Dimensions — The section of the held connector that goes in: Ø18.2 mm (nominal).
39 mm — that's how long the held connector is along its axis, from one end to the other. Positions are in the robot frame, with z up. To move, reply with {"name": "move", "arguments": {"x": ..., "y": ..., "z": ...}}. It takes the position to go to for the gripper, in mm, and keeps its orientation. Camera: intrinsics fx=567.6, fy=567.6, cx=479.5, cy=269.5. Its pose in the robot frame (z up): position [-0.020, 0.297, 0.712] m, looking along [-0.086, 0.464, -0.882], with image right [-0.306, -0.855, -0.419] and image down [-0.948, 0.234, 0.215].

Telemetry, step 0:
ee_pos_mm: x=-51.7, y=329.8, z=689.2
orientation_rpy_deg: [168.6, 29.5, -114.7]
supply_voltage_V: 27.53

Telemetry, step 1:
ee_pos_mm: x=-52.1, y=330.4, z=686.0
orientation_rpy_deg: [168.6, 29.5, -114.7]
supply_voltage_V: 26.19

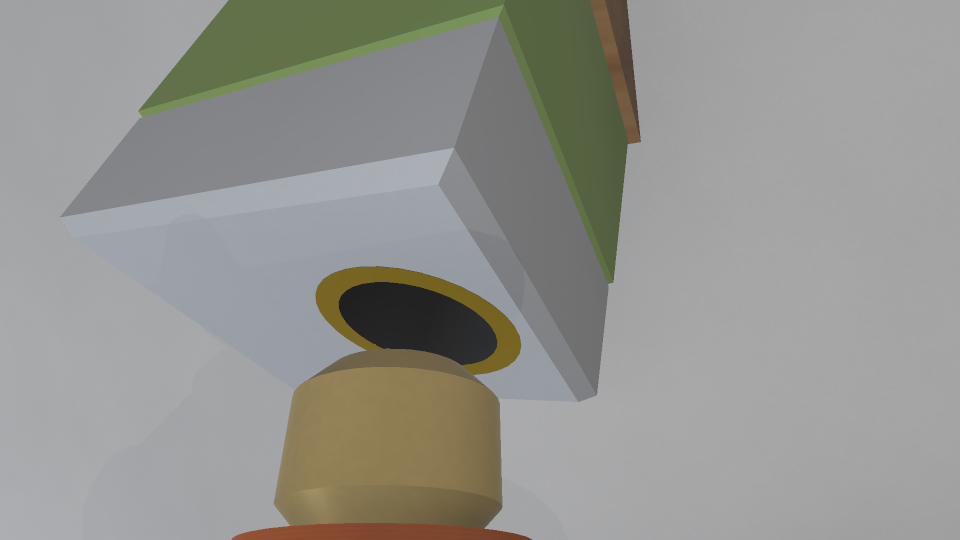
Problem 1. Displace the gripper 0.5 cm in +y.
{"name": "move", "arguments": {"x": -52.1, "y": 335.4, "z": 686.0}}
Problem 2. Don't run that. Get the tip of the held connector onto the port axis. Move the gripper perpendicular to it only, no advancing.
{"name": "move", "arguments": {"x": -56.8, "y": 336.9, "z": 680.8}}
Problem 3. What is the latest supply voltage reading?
26.19 V
